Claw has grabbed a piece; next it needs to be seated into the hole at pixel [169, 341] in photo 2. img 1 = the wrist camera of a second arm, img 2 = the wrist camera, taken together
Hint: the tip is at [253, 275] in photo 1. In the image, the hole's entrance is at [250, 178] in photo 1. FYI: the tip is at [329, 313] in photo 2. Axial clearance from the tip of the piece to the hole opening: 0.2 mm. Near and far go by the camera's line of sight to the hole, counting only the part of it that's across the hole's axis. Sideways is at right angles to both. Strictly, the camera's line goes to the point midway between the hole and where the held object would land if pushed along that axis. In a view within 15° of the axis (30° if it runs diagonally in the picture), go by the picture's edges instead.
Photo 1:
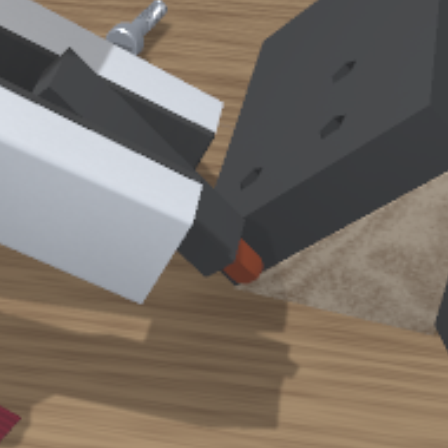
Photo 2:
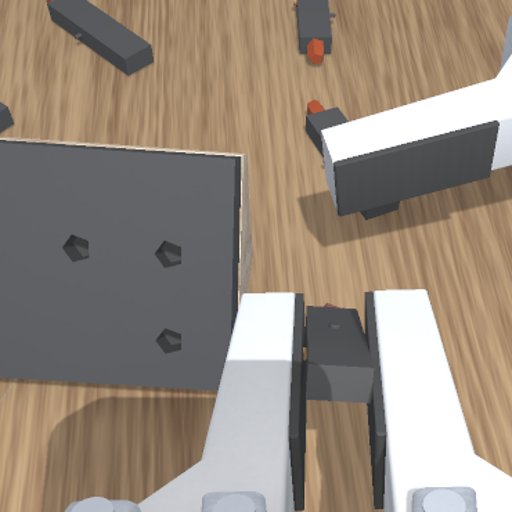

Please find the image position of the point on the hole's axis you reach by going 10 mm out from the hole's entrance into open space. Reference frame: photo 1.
[209, 135]
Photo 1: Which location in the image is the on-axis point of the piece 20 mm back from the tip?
[153, 179]
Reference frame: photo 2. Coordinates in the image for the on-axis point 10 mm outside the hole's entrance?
[157, 357]
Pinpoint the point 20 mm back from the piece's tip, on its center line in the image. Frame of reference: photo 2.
[334, 344]
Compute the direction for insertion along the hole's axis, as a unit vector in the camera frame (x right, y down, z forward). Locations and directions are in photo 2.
[0.00, -0.33, 0.94]
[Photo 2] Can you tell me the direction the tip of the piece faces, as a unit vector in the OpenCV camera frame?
[-0.04, -0.33, 0.94]
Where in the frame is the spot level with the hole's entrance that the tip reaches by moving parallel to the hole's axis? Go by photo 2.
[329, 313]
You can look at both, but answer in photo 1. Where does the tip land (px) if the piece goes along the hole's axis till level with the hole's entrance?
[254, 276]
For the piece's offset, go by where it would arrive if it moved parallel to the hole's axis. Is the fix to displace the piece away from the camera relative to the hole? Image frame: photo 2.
Yes
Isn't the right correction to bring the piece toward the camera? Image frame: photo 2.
No
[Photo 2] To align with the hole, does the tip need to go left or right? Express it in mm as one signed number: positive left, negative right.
25.2
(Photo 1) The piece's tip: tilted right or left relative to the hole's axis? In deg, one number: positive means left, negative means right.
-0.9
